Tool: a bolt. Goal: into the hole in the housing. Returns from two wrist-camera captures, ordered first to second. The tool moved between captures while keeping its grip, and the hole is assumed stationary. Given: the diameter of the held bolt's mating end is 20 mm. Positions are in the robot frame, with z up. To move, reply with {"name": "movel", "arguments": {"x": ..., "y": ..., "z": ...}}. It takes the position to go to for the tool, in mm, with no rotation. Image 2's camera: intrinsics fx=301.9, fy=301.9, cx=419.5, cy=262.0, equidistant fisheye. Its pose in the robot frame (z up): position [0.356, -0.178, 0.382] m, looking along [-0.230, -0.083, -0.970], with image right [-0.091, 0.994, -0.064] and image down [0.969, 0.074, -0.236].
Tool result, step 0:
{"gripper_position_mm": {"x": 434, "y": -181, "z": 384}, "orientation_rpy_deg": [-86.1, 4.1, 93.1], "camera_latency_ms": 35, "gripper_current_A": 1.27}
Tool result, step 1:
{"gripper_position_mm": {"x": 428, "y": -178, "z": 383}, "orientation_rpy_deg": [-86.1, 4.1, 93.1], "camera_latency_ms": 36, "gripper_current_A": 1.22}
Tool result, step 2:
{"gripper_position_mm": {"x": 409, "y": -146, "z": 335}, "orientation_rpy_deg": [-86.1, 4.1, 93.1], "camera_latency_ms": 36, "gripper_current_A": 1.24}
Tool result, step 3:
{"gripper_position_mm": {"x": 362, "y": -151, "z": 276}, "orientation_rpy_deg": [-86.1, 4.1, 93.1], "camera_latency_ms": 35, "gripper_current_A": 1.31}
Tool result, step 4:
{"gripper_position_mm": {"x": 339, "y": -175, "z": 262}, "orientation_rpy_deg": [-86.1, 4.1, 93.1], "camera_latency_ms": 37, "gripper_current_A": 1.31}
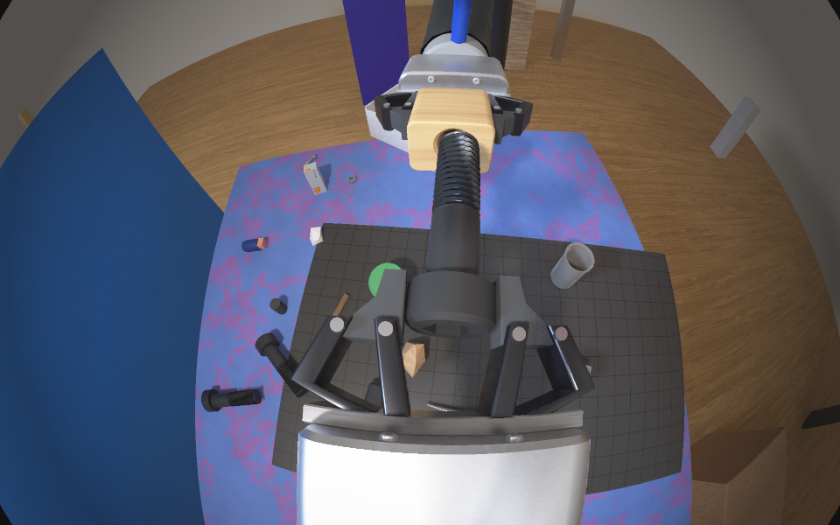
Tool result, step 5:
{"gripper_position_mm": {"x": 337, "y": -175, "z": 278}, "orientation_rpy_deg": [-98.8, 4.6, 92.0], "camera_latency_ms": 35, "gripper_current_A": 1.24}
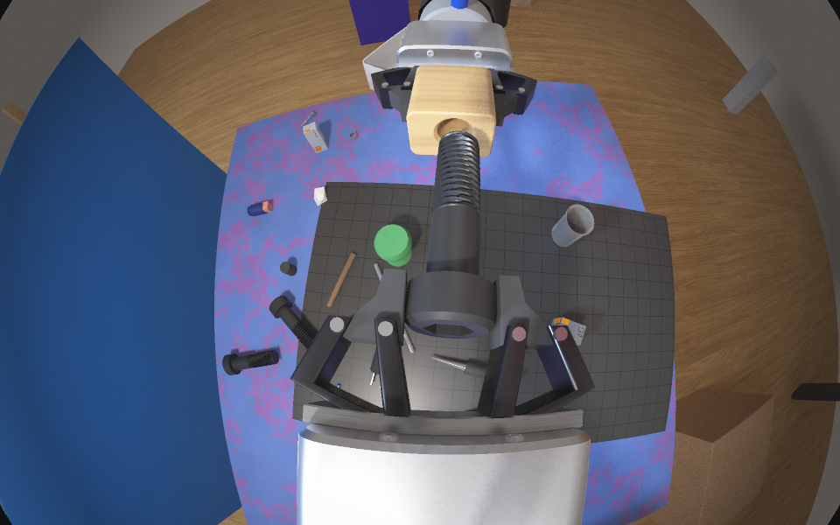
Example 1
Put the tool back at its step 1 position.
{"name": "movel", "arguments": {"x": 428, "y": -178, "z": 383}}

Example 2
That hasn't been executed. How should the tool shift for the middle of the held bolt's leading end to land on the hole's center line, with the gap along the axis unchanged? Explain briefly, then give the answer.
Now at {"x": 337, "y": -175, "z": 278}
Move by {"x": 3, "y": -2, "z": -18}
x: 337 + 3 = 340
y: -175 - 2 = -177
z: 278 - 18 = 260
=> {"name": "movel", "arguments": {"x": 340, "y": -177, "z": 260}}

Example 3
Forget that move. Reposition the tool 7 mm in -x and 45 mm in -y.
{"name": "movel", "arguments": {"x": 330, "y": -220, "z": 278}}
